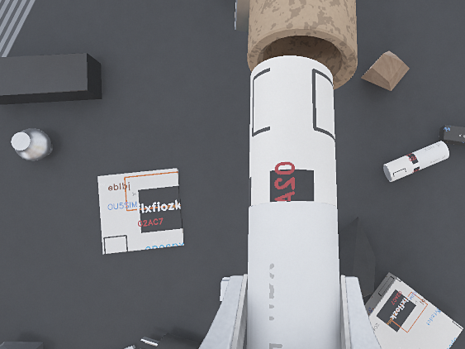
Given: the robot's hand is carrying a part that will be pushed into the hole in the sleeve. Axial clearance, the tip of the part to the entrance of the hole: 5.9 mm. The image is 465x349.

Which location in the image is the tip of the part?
(292, 79)
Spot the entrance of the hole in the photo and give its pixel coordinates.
(302, 67)
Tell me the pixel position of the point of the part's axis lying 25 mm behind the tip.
(293, 173)
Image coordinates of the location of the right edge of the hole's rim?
(342, 69)
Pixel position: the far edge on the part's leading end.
(292, 99)
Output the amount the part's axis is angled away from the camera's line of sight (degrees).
59
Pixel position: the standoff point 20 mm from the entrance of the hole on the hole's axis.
(302, 136)
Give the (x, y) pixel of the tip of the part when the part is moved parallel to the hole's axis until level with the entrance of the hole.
(292, 59)
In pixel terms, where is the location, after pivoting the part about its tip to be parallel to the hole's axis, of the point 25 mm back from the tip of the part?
(290, 173)
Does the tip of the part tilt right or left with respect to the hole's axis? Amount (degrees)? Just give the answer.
1° left
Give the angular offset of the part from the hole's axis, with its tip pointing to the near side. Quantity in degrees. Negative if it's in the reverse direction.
1
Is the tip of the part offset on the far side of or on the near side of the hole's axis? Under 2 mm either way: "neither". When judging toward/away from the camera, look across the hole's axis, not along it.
Near side
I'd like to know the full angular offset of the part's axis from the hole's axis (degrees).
2
